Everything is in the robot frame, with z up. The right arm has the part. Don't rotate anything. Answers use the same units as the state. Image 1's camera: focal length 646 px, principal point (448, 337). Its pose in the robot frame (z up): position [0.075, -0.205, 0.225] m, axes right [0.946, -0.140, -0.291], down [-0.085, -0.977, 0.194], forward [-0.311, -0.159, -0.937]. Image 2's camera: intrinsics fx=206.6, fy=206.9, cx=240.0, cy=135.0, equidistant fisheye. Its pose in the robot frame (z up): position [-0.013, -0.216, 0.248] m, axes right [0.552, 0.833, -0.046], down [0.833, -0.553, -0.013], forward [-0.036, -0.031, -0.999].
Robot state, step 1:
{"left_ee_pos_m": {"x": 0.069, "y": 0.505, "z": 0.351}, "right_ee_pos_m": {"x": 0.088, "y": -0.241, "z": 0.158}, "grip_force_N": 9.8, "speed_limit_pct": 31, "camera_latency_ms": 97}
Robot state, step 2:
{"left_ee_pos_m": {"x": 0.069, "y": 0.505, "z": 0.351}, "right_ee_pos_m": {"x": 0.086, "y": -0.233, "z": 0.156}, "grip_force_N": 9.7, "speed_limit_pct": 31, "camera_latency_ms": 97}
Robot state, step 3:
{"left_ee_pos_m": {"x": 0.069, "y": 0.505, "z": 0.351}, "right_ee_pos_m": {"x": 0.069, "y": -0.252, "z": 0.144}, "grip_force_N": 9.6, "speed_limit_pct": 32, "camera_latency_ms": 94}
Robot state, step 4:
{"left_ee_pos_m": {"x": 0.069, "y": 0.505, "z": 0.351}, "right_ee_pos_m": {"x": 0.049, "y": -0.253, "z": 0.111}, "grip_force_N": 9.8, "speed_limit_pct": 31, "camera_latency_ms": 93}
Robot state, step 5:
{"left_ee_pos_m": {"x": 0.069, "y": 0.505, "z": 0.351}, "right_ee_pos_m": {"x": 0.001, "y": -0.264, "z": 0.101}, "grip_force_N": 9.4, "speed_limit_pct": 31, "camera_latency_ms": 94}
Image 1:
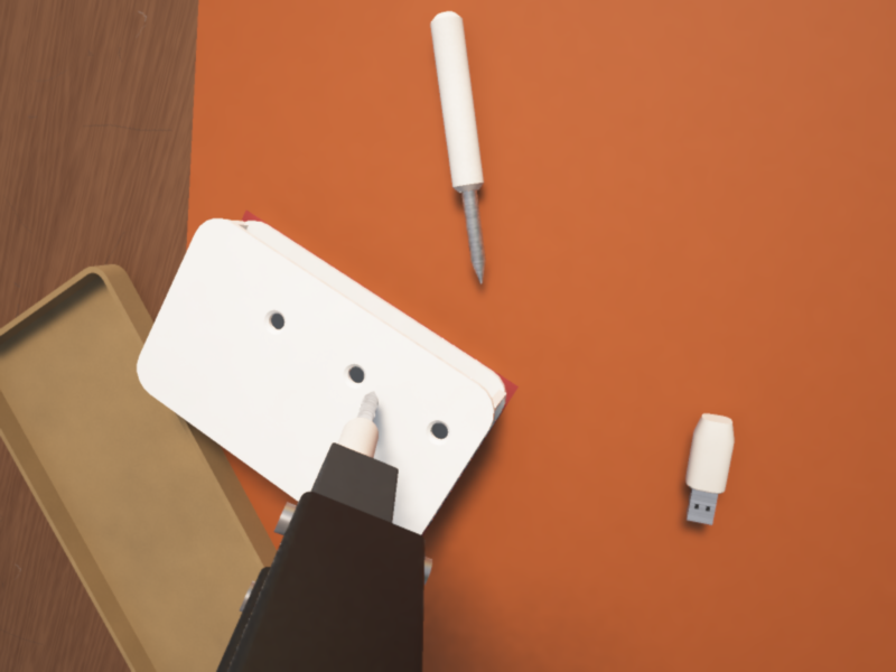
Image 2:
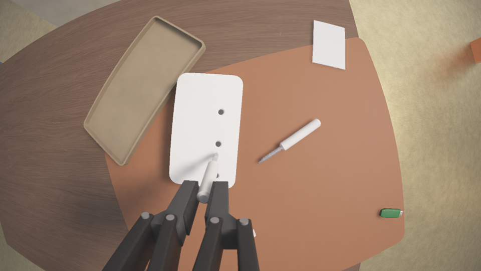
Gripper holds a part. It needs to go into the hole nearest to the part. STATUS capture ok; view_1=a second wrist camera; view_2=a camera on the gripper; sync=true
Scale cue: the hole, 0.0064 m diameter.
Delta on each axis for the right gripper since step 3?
{"x": -0.068, "y": -0.012, "z": -0.043}

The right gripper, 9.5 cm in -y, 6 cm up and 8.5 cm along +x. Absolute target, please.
{"x": 0.086, "y": -0.359, "z": 0.161}

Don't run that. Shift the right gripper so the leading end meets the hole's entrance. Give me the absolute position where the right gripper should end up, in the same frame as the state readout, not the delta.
{"x": -0.006, "y": -0.258, "z": 0.099}
